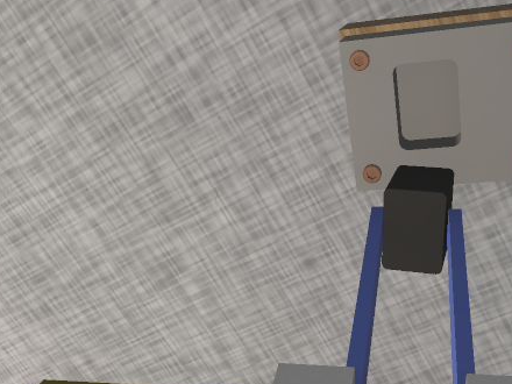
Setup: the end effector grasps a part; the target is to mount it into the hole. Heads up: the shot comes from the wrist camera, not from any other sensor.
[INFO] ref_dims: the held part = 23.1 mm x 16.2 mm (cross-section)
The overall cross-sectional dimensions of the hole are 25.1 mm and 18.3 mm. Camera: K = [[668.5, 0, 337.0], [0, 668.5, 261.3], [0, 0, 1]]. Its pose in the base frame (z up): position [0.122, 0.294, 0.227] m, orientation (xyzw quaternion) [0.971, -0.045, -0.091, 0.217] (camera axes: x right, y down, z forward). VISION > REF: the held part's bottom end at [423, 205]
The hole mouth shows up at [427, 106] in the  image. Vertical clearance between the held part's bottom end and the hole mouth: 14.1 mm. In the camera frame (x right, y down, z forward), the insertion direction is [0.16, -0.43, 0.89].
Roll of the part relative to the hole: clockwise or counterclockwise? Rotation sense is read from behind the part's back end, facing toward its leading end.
clockwise
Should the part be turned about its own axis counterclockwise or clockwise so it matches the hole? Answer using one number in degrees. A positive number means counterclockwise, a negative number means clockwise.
7.0
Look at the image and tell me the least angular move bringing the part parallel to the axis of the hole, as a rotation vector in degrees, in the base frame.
[1, 5, 0]
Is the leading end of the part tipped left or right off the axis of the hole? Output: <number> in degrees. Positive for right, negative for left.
5.0
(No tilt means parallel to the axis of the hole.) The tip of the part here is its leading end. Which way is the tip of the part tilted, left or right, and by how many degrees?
Right, 5.0 degrees
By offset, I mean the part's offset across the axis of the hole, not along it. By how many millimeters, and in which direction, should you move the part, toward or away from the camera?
25 mm toward the camera
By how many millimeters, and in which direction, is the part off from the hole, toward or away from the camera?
25 mm away from the camera
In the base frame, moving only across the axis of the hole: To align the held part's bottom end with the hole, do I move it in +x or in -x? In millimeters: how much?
2 mm +x
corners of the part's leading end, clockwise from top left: [396, 164], [454, 168], [449, 244], [394, 239]
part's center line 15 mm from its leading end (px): [416, 224]
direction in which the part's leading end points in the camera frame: [0.24, -0.42, 0.87]
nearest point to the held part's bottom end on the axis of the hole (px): [425, 117]
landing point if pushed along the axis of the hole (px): [425, 188]
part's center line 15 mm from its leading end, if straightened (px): [421, 225]
